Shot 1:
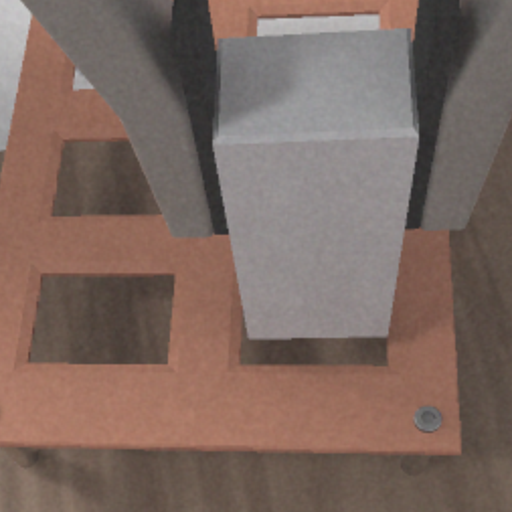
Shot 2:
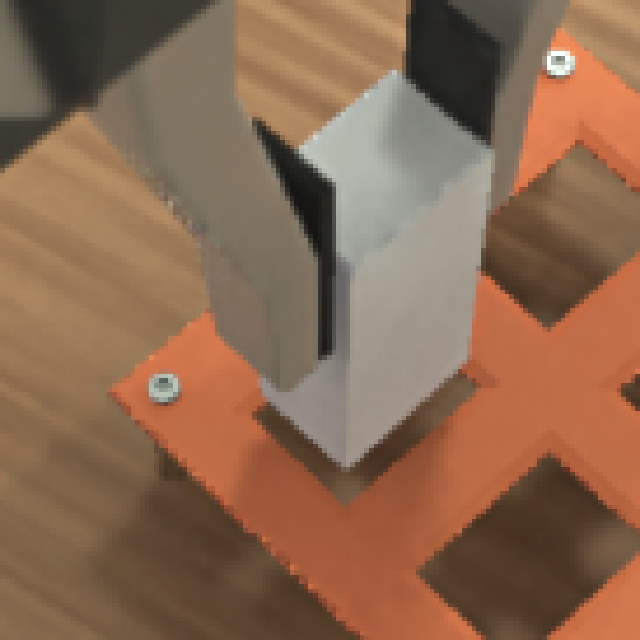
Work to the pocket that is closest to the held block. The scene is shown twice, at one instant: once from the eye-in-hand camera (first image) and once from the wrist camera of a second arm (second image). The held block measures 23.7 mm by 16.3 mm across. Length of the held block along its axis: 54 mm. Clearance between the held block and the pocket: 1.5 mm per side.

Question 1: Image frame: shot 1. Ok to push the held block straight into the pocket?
Yes. It's lined up and straight, so guide it straight in.
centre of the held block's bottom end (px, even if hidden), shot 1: (316, 297)
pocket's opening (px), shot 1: (313, 315)
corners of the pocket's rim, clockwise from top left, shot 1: (243, 269), (386, 268), (388, 363), (238, 362)
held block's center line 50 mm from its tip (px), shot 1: (314, 101)
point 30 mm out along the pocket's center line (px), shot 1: (311, 223)
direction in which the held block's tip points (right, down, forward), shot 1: [0.10, 0.40, 0.91]
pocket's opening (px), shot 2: (366, 398)
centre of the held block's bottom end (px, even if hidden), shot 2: (364, 379)
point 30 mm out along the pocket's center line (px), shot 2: (371, 291)
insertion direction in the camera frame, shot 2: [-0.03, 0.42, 0.91]
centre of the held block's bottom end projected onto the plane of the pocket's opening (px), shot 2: (363, 401)
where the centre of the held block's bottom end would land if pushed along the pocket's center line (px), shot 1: (317, 315)
